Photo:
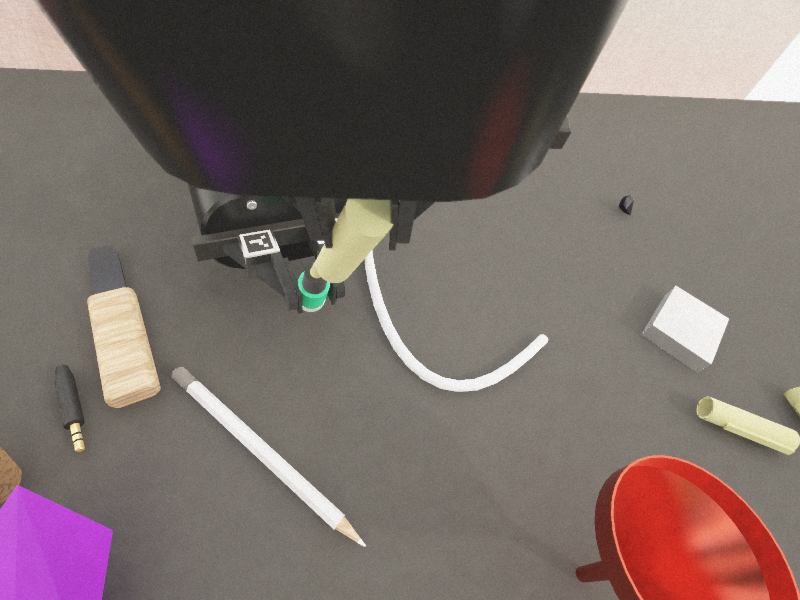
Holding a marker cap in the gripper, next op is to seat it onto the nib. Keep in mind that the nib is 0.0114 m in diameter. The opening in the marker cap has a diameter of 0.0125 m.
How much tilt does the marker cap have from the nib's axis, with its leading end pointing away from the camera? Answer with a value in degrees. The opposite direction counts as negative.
+1

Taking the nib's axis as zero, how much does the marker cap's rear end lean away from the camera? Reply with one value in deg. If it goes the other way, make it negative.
-1

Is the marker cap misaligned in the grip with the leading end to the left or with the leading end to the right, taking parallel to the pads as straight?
left

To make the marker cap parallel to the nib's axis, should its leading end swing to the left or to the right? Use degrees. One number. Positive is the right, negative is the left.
+6

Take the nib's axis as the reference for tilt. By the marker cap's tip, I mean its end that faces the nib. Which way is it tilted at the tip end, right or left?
left

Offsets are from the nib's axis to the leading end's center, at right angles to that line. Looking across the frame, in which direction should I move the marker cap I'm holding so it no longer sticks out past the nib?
To the left.

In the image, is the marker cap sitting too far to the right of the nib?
Yes
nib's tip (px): (318, 263)
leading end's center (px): (333, 265)
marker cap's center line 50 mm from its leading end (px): (368, 215)
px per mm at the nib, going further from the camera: 2.3
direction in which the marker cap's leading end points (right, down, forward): [-0.36, 0.22, 0.91]
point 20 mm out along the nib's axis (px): (322, 244)
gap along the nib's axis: 1 mm
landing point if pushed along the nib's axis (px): (333, 266)
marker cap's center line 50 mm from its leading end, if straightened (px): (353, 208)
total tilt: 6°
